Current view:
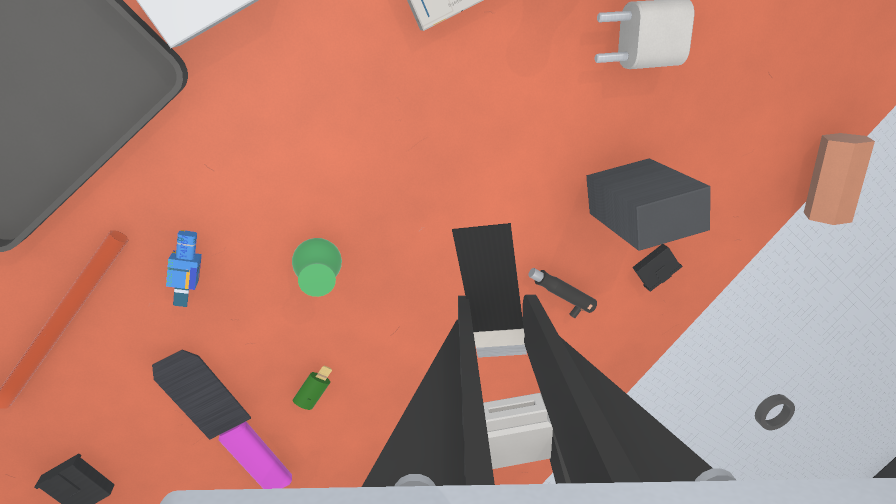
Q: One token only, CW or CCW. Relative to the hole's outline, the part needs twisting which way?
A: CCW
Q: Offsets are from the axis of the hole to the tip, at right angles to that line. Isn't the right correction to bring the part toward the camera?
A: No
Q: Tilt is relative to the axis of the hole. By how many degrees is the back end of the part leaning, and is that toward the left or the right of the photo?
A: 6°, toward the left.
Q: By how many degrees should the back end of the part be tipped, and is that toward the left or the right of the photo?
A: 6°, toward the right.
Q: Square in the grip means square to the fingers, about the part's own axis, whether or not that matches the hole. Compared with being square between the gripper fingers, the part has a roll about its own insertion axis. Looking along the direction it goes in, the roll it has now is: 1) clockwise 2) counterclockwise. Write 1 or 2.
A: 1
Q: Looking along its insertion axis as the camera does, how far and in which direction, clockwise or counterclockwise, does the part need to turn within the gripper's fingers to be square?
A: It needs to turn 5° counterclockwise in the fingers.
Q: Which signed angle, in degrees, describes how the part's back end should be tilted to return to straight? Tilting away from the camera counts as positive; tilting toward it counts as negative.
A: +2°
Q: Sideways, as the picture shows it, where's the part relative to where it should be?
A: Too far left
